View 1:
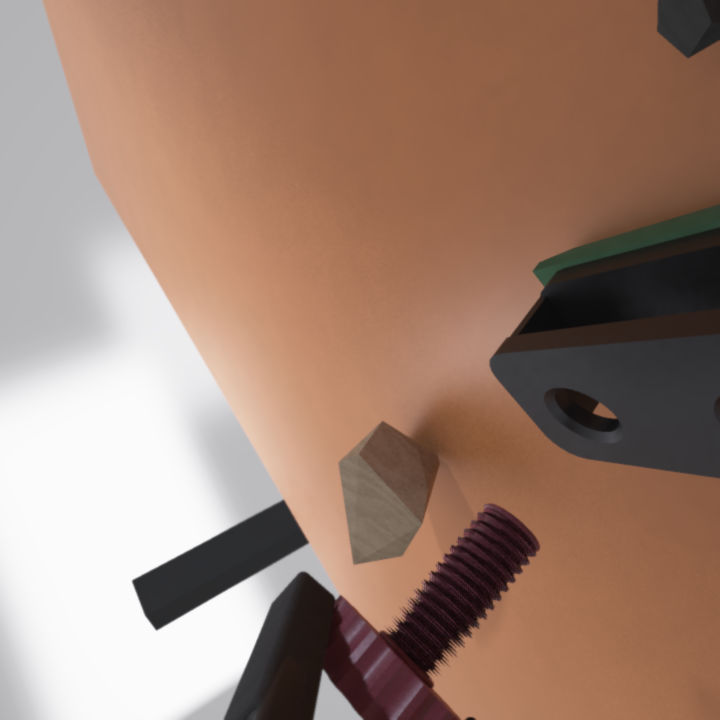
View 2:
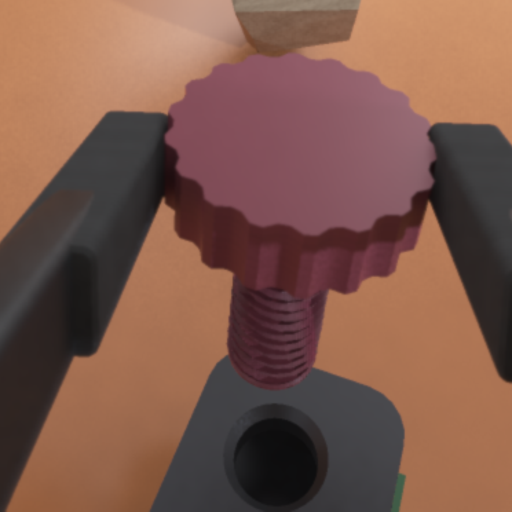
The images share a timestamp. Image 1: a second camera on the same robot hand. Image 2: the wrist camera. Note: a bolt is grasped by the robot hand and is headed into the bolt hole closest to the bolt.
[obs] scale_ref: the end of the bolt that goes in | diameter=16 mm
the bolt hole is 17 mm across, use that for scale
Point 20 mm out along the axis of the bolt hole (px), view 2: x=276, y=400
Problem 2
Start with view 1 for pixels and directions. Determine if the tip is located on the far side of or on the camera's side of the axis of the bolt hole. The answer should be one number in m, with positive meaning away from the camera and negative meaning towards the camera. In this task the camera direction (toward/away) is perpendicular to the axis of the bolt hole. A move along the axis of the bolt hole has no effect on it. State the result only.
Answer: 0.0016
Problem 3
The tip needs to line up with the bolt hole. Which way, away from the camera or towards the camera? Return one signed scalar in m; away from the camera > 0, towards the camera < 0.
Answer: -0.0016
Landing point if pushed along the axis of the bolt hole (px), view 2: x=271, y=447
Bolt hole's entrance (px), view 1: x=582, y=415
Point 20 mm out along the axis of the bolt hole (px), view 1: x=542, y=477
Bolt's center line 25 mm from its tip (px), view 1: x=445, y=609
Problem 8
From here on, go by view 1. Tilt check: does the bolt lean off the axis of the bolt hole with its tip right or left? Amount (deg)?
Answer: 5 degrees right
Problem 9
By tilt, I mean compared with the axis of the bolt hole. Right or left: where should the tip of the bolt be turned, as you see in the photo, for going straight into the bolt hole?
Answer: left
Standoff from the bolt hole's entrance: 0.0336 m
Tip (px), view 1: x=513, y=525
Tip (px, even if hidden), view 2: x=271, y=350
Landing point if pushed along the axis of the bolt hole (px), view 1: x=581, y=419
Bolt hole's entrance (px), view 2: x=275, y=455
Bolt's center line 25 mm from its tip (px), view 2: x=284, y=253
